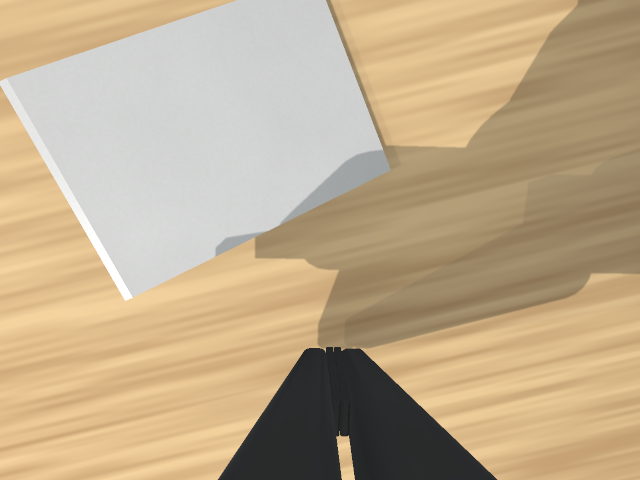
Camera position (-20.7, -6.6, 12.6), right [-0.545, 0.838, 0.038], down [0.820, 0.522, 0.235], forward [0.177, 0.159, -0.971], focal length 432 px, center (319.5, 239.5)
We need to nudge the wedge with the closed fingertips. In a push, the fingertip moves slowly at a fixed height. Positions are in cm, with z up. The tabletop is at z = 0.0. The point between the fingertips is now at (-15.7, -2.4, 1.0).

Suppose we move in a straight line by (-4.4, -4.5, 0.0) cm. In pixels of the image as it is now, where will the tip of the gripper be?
(282, 151)

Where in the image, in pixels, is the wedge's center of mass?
(192, 147)

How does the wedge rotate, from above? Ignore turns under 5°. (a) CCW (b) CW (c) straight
a
